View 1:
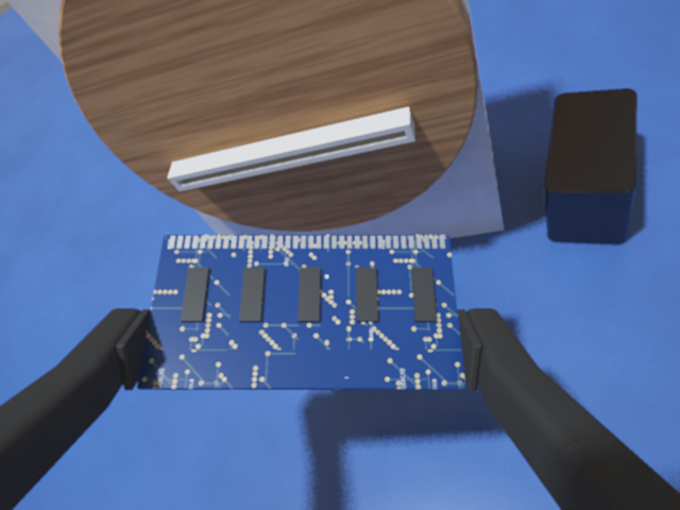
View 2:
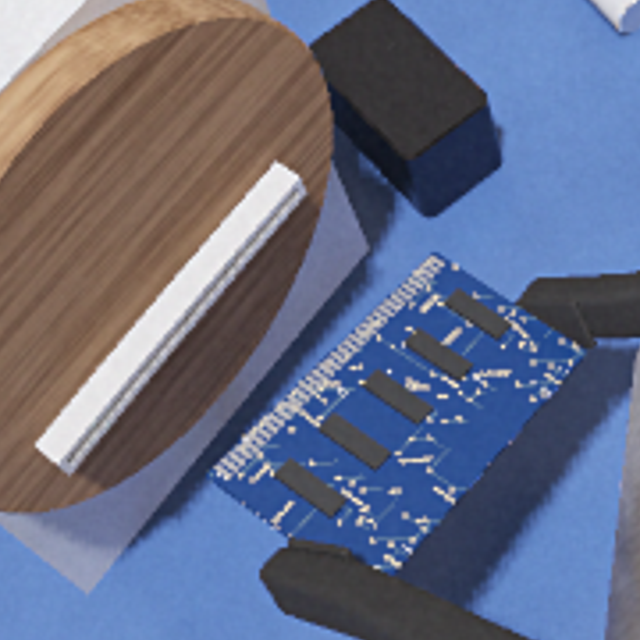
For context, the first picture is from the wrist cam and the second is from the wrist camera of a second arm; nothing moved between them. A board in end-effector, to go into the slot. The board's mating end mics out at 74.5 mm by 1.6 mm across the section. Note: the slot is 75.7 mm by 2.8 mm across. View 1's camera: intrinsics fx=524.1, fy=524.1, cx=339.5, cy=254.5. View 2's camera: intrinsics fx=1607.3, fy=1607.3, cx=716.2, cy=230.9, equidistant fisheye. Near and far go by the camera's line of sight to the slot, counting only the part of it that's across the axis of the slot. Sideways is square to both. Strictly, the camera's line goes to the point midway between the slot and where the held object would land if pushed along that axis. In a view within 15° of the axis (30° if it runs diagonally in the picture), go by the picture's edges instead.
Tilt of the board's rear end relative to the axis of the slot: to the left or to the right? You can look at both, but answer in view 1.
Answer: right
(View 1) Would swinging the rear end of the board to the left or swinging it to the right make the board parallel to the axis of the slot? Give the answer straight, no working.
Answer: left
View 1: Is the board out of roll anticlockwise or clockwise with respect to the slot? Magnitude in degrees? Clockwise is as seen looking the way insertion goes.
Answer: 19.7 degrees clockwise
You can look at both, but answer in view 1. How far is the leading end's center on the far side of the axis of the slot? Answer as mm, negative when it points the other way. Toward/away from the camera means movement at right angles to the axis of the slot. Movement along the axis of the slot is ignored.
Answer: -6.3
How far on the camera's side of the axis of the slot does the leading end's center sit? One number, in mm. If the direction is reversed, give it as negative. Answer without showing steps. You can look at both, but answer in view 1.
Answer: 6.3
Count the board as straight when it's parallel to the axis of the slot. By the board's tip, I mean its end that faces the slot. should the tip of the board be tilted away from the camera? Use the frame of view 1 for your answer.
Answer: yes
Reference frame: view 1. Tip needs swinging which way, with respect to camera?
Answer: Away from the camera.
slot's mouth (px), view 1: (283, 160)
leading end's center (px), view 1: (306, 236)
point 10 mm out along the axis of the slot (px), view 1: (279, 185)
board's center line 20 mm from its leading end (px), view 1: (304, 307)
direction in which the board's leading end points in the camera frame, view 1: [0.00, -0.89, 0.46]
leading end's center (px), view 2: (326, 357)
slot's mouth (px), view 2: (184, 324)
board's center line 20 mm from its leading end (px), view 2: (404, 412)
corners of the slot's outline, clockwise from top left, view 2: (294, 189), (297, 196), (73, 463), (68, 458)
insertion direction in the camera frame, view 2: [-0.83, -0.48, 0.28]
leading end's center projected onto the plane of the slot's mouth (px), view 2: (216, 281)
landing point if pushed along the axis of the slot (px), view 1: (316, 150)
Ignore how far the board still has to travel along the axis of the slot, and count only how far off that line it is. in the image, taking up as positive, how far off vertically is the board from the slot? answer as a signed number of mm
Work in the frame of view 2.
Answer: +11.1 mm
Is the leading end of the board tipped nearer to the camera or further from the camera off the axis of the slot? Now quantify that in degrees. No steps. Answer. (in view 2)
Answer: 7.4 degrees nearer
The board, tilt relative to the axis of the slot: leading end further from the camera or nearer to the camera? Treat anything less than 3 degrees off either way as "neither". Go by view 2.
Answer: nearer
